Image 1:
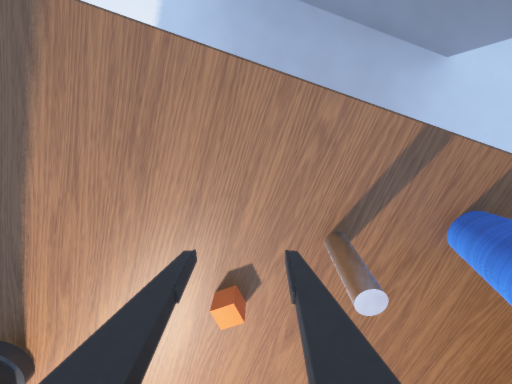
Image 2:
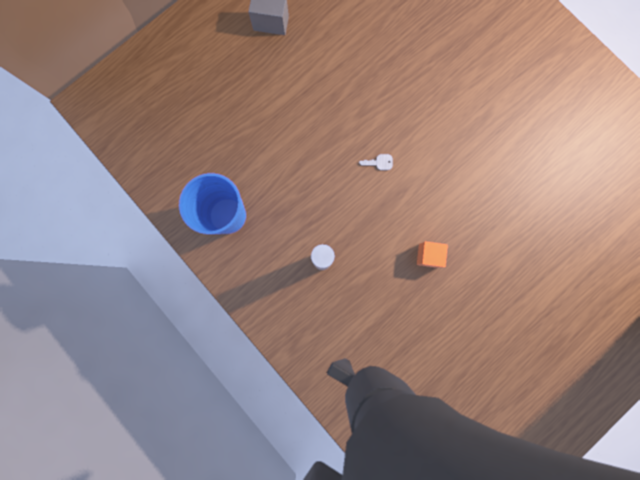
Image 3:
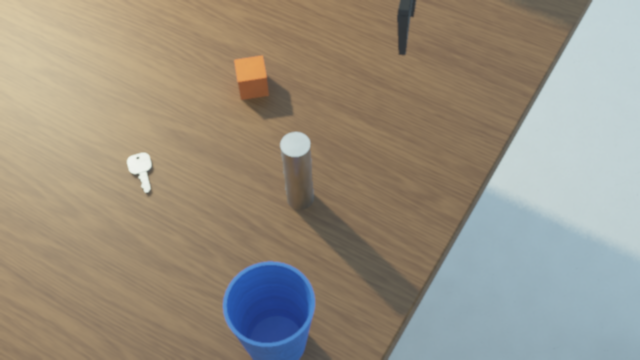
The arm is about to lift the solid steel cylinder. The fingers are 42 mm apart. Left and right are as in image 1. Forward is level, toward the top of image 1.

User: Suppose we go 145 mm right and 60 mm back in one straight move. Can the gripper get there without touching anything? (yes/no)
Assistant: yes
